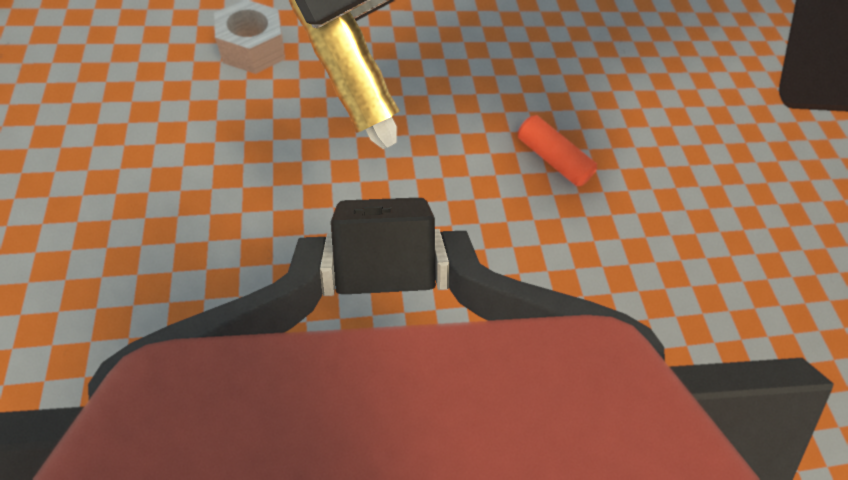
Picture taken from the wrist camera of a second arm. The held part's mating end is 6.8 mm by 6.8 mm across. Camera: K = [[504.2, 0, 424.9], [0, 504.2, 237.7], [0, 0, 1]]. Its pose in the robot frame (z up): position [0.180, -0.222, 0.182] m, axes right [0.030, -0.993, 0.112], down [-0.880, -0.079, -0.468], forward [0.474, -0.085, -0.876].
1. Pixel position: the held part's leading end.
(389, 145)

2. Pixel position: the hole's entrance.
(372, 210)

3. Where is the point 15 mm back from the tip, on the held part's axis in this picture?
(360, 86)

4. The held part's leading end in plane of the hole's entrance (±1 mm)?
No

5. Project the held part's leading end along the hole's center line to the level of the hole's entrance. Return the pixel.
(391, 197)

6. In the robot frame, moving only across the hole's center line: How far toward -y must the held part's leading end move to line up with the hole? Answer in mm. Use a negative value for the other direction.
-4.0

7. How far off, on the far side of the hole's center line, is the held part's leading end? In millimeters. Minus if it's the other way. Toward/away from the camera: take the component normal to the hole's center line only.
14.2

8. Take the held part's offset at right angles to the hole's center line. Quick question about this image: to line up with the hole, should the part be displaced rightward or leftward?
It should be displaced leftward.

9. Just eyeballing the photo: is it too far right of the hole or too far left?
It's too far right.

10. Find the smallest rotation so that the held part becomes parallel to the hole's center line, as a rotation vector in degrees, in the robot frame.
[17, 2, -18]

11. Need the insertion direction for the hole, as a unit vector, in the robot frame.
[-0.71, -0.12, -0.69]

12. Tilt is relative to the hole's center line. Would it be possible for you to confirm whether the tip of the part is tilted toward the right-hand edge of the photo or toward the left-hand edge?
It is tilted toward the right-hand edge.
